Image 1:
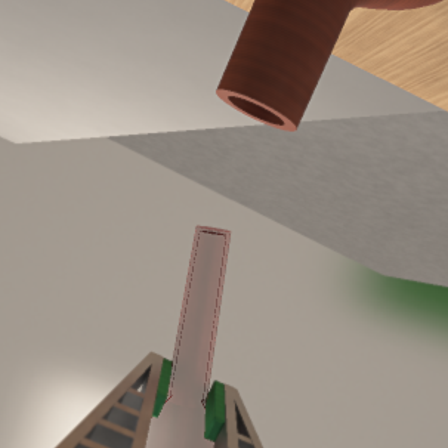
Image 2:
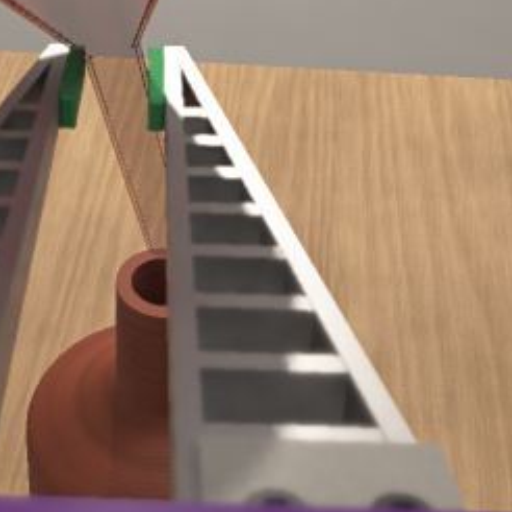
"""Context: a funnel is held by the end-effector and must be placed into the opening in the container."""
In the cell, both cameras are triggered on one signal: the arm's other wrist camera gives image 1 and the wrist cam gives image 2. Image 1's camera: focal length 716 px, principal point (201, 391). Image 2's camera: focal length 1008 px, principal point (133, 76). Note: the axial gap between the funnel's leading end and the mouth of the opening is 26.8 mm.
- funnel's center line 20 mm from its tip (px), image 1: (197, 328)
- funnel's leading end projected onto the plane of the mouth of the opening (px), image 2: (162, 360)
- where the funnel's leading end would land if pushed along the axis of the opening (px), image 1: (272, 95)
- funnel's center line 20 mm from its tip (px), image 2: (137, 138)
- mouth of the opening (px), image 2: (165, 281)

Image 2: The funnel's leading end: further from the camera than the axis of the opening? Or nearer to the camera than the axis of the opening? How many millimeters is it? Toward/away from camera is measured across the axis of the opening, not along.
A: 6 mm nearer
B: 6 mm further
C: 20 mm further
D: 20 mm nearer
D

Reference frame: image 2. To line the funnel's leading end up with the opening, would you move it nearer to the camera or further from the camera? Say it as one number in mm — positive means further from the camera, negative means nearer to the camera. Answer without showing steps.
20
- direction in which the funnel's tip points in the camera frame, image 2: [0.25, 0.87, 0.43]
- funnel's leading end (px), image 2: (167, 242)
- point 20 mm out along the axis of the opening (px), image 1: (217, 198)
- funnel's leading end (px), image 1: (213, 228)

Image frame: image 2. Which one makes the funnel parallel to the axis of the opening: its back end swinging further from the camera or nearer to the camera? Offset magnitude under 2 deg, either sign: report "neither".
nearer

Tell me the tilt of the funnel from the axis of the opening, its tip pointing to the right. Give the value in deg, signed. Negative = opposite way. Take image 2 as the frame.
16
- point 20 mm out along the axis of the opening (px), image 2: (169, 199)
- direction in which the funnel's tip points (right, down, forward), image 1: [0.16, -0.94, -0.29]
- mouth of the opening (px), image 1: (256, 111)

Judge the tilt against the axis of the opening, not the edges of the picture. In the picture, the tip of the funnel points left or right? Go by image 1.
left

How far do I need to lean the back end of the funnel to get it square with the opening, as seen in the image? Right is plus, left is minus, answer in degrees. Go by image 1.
-15°

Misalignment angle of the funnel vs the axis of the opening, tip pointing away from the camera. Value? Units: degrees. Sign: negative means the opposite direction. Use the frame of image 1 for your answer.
-6

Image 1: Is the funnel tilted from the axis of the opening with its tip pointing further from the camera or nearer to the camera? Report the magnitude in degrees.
6 deg nearer
